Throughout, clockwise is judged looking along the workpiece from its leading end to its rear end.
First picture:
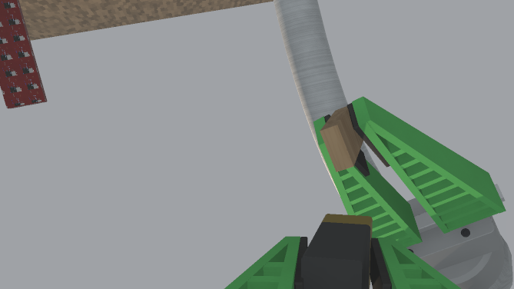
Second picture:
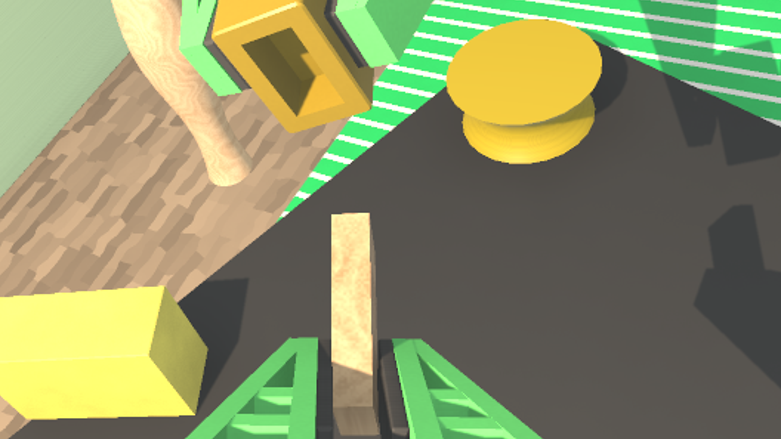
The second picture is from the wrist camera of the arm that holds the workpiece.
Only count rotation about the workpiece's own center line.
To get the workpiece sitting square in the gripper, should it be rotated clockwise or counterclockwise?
Counterclockwise
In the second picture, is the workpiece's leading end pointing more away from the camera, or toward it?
Away
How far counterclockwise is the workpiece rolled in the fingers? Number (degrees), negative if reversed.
-7
